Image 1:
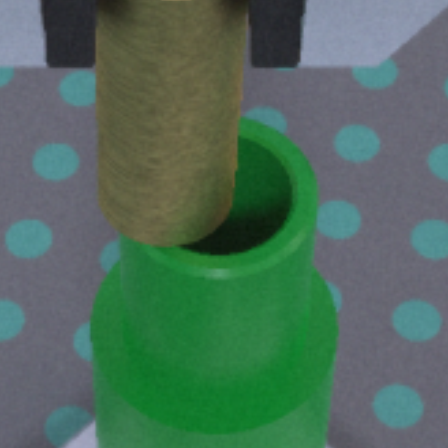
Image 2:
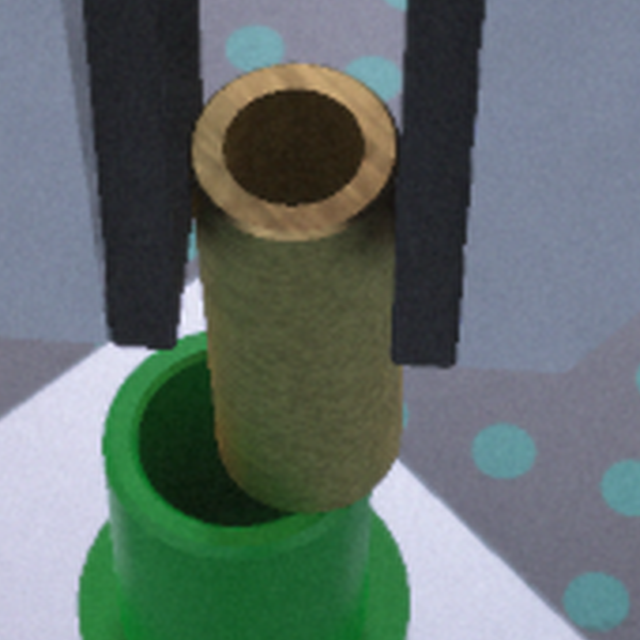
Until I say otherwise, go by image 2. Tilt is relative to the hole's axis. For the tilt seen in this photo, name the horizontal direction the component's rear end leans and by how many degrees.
Left, 2°
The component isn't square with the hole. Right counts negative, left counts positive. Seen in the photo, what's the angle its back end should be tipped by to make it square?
-2°
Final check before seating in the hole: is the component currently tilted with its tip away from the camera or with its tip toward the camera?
It is tilted with its tip 2° away from the camera.
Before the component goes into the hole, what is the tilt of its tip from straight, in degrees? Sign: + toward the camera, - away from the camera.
-2°
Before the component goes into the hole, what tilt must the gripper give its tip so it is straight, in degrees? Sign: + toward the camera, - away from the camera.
+2°
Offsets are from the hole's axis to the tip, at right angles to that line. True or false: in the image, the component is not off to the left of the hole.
True
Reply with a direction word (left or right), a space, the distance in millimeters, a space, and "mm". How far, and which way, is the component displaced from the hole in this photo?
right 3.1 mm
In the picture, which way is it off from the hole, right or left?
right
